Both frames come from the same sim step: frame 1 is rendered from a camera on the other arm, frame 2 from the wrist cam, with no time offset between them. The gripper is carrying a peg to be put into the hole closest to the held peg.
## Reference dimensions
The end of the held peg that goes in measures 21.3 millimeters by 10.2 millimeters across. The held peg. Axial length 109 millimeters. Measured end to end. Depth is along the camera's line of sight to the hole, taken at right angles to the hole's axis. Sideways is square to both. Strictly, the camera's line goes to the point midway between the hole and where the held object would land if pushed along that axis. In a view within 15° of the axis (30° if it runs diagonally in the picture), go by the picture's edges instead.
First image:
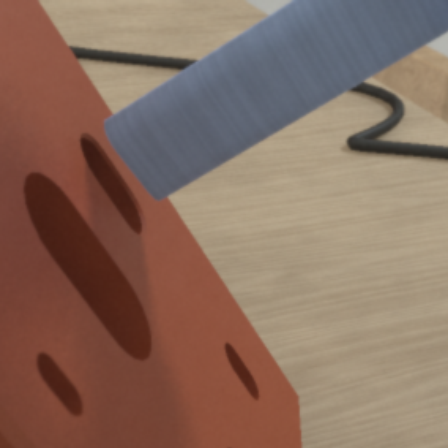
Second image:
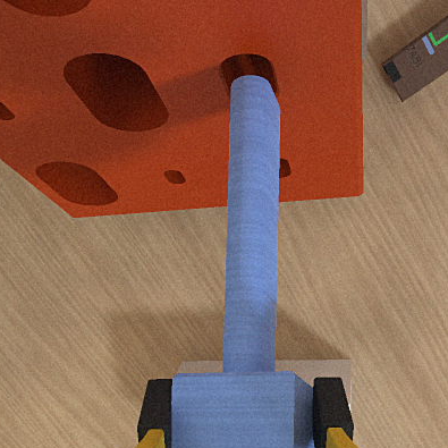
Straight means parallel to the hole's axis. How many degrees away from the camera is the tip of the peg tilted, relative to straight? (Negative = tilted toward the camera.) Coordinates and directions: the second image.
2°
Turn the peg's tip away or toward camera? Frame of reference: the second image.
toward
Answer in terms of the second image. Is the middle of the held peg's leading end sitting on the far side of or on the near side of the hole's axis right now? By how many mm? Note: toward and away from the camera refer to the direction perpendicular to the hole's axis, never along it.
near side, 2.3 mm
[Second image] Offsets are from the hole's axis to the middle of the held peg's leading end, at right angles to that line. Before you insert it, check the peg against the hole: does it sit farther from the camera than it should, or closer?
Closer
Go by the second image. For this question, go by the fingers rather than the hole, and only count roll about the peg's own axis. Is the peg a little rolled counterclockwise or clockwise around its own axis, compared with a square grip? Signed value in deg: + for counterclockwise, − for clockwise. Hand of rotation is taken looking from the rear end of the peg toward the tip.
16
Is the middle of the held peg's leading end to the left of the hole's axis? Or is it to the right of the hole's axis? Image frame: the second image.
right
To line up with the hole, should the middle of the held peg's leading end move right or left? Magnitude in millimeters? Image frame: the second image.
left, 1.8 mm
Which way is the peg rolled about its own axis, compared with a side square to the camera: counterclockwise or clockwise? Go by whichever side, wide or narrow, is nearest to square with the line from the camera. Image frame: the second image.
counterclockwise
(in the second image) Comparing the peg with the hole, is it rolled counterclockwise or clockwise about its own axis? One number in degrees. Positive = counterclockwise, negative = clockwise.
6
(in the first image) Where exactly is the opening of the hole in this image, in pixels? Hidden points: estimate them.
[114, 185]
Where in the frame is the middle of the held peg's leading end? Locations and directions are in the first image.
[133, 160]
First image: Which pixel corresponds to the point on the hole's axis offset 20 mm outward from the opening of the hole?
[193, 141]
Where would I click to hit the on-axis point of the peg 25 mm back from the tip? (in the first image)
[231, 101]
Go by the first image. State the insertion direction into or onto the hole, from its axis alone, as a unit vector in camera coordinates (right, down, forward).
[-0.86, 0.40, 0.31]
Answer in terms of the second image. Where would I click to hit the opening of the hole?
[249, 81]
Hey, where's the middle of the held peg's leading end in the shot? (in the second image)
[256, 98]
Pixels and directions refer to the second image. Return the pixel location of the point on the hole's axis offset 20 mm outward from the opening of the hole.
[250, 153]
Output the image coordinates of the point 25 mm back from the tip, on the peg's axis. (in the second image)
[254, 189]
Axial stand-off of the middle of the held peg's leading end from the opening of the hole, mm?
6.0 mm
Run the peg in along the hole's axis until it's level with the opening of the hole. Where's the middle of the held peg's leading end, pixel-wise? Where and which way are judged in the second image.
[256, 77]
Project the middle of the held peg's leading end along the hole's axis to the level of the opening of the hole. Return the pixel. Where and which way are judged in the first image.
[110, 173]
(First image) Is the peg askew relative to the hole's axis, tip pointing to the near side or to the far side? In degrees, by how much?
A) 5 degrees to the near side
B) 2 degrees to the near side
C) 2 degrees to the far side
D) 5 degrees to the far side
C
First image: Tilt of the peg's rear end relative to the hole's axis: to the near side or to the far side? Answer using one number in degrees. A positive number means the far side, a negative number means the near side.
-2
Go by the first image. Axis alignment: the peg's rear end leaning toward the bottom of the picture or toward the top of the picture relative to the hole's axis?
up
